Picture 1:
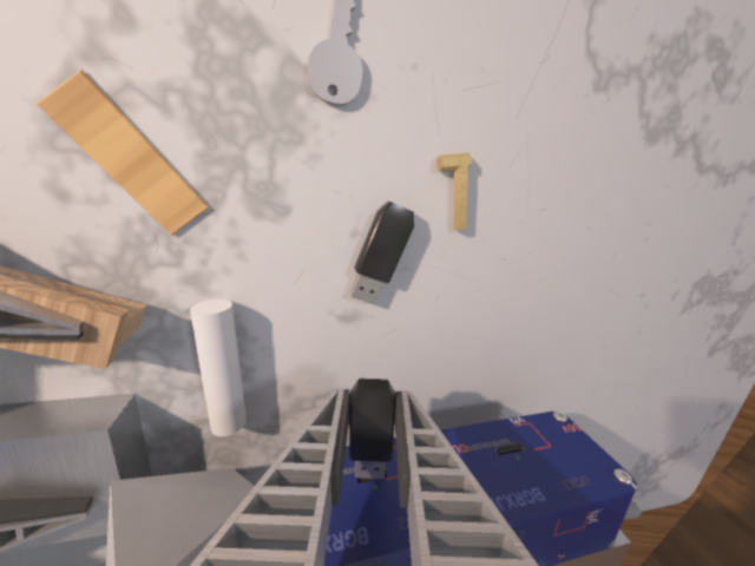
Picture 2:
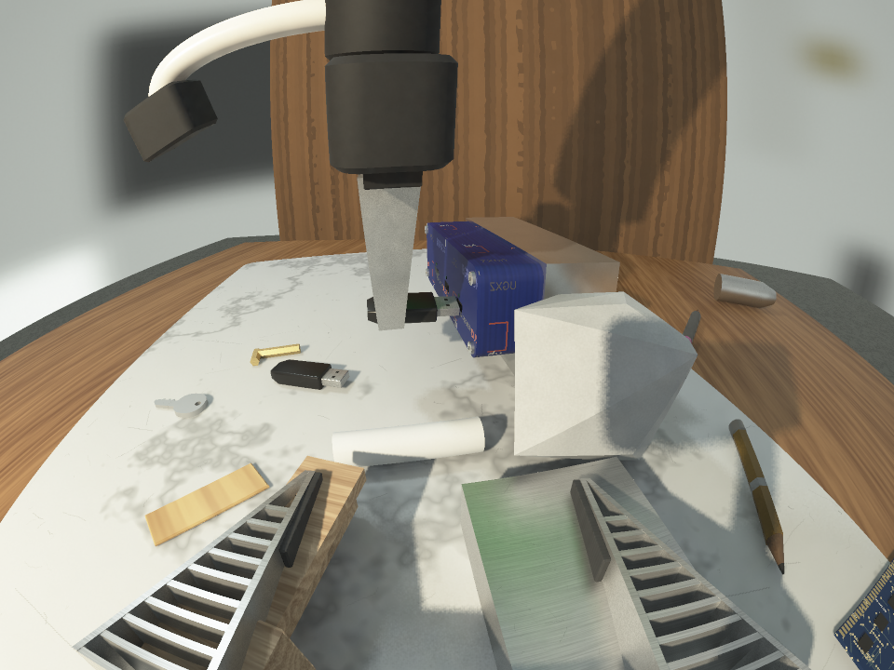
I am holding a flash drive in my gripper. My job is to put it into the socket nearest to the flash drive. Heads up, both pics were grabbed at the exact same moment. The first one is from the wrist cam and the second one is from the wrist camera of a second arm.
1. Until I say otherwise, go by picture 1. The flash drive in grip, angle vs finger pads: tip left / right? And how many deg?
Left, 1 deg

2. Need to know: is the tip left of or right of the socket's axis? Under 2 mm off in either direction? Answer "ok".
ok

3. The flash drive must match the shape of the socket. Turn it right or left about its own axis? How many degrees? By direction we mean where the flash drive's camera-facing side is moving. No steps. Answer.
Right, 14 deg

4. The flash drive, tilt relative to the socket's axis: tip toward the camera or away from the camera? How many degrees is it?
Away, 2 deg

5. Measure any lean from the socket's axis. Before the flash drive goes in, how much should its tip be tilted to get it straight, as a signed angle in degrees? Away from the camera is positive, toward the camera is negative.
-2°

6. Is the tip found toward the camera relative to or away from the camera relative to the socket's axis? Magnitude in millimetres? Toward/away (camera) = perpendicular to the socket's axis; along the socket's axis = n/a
Toward, 0.2 mm
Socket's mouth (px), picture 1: (371, 475)
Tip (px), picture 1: (369, 473)
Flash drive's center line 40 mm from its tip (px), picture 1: (372, 397)
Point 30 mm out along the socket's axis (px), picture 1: (373, 418)
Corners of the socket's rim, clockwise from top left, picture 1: (355, 472), (384, 466), (387, 477), (357, 483)
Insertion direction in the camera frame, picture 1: [-0.02, 0.95, 0.32]
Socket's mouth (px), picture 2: (459, 304)
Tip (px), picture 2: (457, 305)
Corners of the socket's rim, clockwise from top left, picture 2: (456, 296), (462, 304), (462, 313), (456, 305)
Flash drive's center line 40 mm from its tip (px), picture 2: (379, 309)
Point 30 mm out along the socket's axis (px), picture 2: (401, 309)
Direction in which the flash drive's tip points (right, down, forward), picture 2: [0.98, -0.06, 0.19]
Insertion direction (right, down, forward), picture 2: [0.98, -0.09, 0.18]
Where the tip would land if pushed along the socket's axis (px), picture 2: (459, 305)
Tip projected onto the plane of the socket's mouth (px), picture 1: (369, 475)
